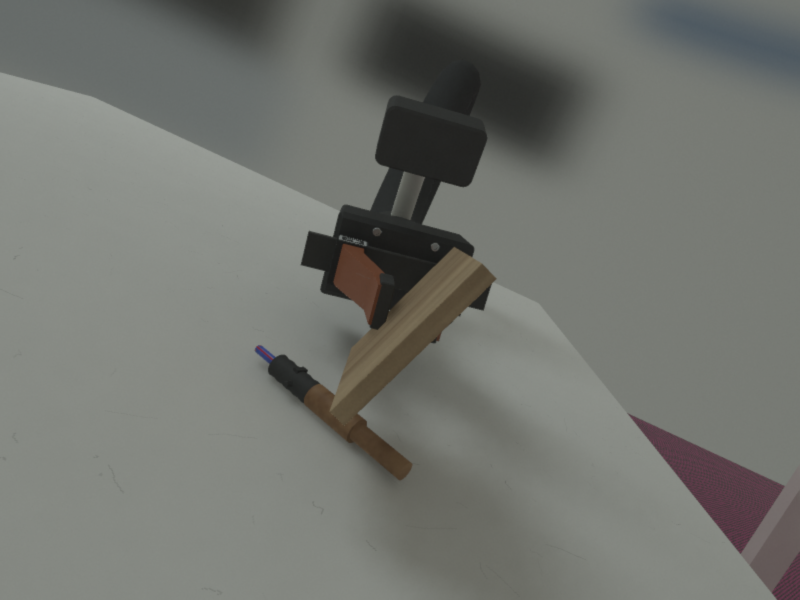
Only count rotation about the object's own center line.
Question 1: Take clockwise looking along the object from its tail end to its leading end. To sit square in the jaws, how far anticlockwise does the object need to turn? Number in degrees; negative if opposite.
-31
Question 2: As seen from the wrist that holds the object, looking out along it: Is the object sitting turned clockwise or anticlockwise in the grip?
Anticlockwise
